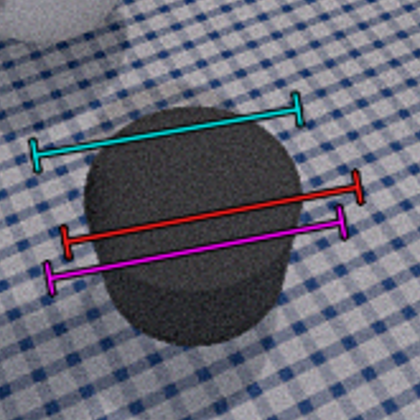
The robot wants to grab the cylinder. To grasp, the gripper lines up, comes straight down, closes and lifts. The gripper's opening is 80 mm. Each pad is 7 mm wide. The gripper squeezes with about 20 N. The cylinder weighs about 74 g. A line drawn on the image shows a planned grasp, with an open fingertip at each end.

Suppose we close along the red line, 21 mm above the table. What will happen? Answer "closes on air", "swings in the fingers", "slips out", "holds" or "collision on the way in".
holds
